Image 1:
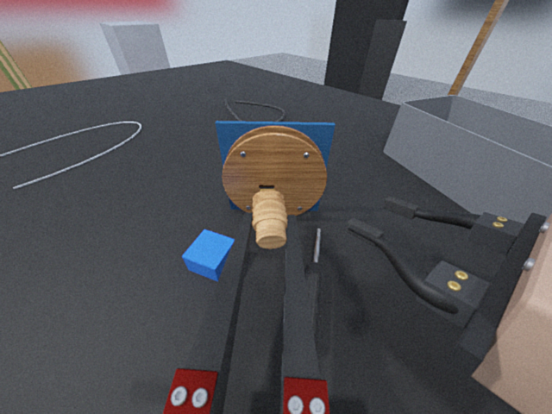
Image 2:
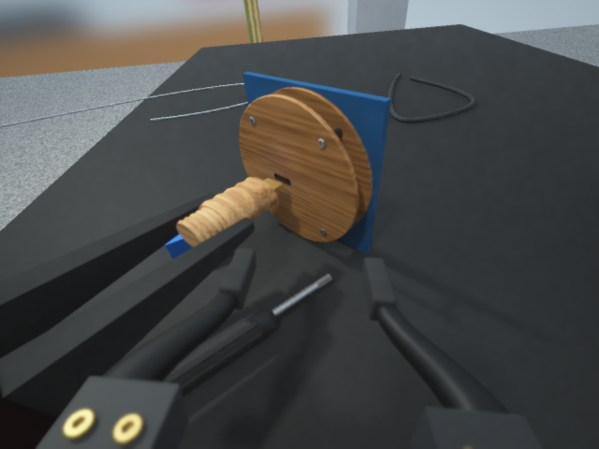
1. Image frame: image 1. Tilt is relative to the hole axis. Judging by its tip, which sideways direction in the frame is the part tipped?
Left
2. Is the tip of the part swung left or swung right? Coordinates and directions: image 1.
It's swung left.
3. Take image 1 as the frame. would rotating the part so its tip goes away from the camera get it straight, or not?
no
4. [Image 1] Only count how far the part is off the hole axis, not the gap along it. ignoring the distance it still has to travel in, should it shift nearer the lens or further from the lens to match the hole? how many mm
further from the lens, 2 mm
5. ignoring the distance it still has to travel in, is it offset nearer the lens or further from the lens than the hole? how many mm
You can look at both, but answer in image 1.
nearer the lens, 2 mm
